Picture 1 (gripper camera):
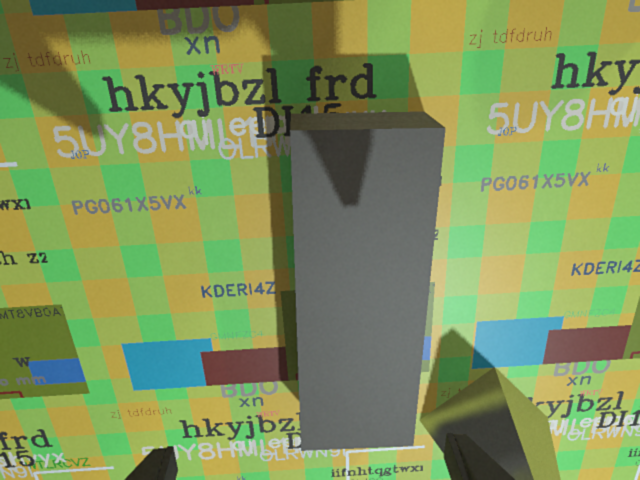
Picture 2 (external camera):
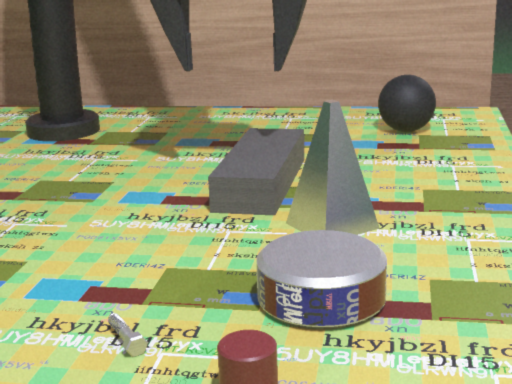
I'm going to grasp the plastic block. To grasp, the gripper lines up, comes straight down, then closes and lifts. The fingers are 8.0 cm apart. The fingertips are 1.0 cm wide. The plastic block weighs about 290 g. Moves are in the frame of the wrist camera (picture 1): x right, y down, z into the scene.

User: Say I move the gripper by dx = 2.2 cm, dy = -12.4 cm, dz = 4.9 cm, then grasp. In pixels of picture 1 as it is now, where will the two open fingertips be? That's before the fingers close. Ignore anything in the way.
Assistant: (267, 89) and (467, 84)

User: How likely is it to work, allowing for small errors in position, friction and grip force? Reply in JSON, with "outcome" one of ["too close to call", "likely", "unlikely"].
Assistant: {"outcome": "unlikely"}

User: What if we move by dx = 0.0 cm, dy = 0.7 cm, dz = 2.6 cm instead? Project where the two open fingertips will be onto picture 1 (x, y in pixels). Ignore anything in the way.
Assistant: (198, 443) and (425, 433)

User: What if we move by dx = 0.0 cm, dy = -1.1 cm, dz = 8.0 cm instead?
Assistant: (227, 356) and (400, 349)

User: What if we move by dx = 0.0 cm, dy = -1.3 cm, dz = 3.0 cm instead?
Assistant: (201, 383) and (423, 374)

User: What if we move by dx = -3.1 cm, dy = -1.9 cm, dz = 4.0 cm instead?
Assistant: (126, 359) and (336, 351)

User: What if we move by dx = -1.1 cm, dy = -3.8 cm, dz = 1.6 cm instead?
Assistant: (158, 320) and (399, 310)

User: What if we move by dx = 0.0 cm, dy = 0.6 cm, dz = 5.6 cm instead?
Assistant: (216, 410) and (409, 401)
